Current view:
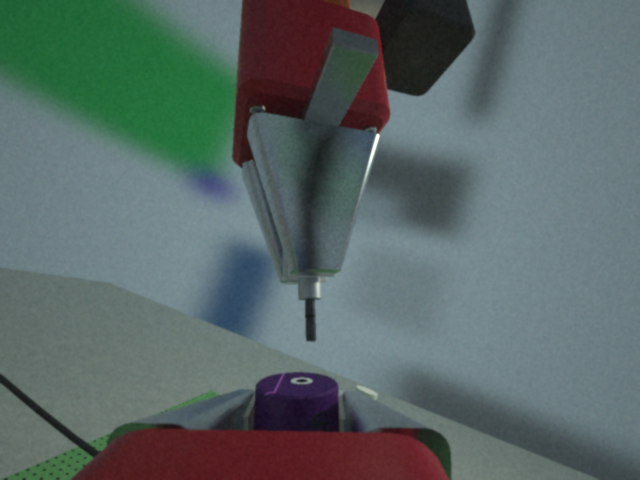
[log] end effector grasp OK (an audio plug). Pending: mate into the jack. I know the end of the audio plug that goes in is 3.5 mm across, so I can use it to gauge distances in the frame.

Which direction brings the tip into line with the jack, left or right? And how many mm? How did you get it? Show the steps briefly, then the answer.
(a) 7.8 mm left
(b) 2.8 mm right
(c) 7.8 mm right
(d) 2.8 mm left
Tip at (311, 341), jack at (301, 380)
Gap along the axis ≈ 12.0 mm
Pushed straight in, it lands at (310, 379)
Its miss has a component of 8.8 px right
Scale that way ≈ 3.09 px/mm
Offset = 8.8 / 3.09 = 2.8 mm
Answer: d
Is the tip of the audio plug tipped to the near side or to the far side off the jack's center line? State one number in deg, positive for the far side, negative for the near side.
-9
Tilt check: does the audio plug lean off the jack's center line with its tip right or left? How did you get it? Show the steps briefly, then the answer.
Tip at (311, 341)
20 mm back along its center line: (309, 281)
If it were straight, that would be at (311, 280)
The difference has a component of 2.5 px left
At about 2.88 px/mm, that's 2.5 / 2.88 = 0.9 mm
Its back end leans asin(0.9 / 20) = 3° that way, so its tip points right
Answer: Right
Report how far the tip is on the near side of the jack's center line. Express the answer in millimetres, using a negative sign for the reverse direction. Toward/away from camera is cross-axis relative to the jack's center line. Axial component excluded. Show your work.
Tip at (311, 341), jack at (301, 380)
Gap along the axis ≈ 12.0 mm
Pushed straight in, it lands at (310, 379)
Its miss has a component of 0.9 px to the far side
Scale that way ≈ 0.9 px/mm
Offset = 0.9 / 0.9 = 1.0 mm
Answer: -1.0
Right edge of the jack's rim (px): (307, 380)
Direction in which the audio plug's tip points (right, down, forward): [0.04, 0.95, -0.32]
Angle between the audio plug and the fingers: 0°
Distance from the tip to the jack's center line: 3.0 mm
